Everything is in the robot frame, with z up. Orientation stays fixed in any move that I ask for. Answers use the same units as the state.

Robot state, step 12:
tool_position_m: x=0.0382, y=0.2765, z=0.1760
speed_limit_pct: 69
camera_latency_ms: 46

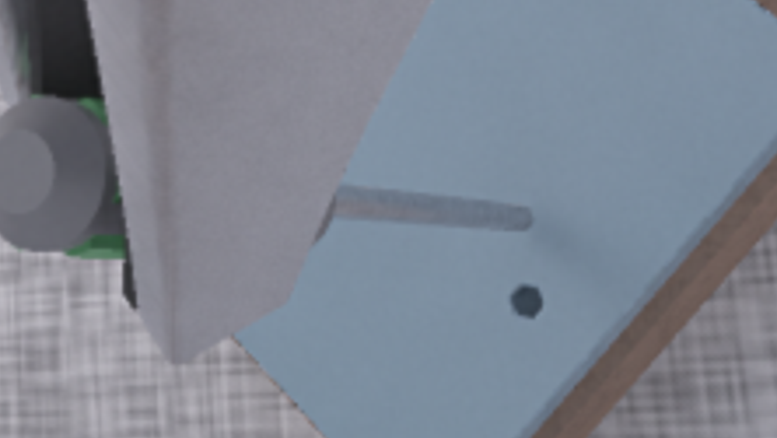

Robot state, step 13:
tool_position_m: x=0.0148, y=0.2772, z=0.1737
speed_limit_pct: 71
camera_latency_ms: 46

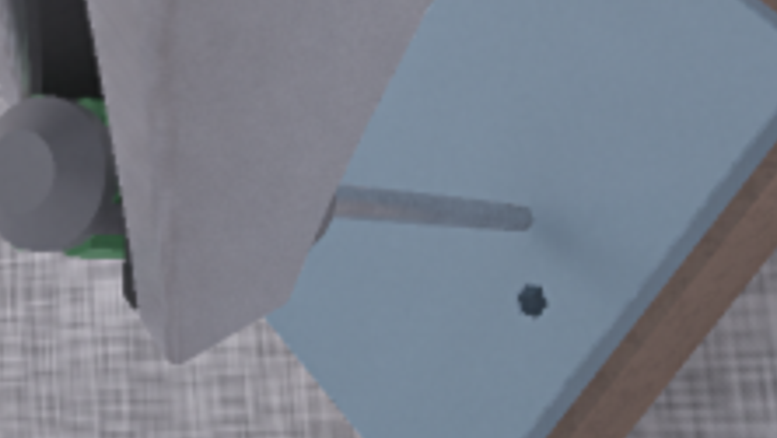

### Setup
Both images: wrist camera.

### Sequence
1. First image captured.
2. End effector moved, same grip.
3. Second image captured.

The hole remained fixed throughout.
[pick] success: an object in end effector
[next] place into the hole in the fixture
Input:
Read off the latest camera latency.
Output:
46 ms

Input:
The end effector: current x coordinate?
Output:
0.0148
